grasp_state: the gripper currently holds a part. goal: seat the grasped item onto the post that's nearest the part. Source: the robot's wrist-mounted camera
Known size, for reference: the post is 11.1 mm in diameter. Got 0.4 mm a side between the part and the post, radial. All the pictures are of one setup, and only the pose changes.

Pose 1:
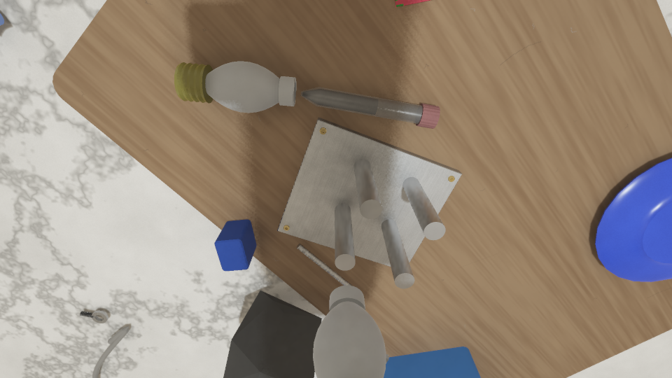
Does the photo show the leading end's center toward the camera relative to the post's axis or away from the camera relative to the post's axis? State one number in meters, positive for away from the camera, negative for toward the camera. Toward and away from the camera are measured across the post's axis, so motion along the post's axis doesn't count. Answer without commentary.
-0.0001
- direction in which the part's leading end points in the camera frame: [0.00, -0.42, 0.91]

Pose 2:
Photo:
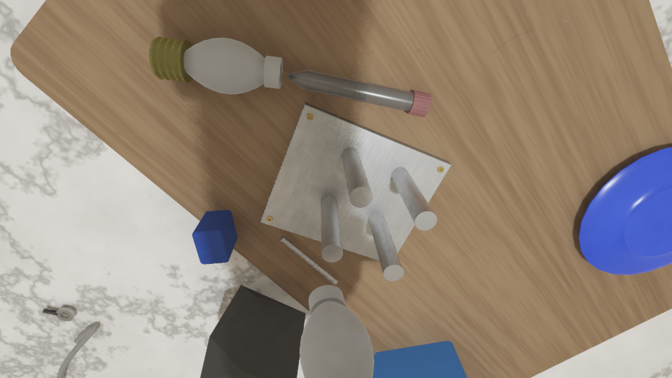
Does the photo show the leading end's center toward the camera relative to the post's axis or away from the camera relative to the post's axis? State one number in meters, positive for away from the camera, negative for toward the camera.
0.0082
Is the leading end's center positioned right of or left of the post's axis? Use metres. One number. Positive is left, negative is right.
0.0042
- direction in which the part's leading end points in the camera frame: [-0.17, -0.43, 0.89]
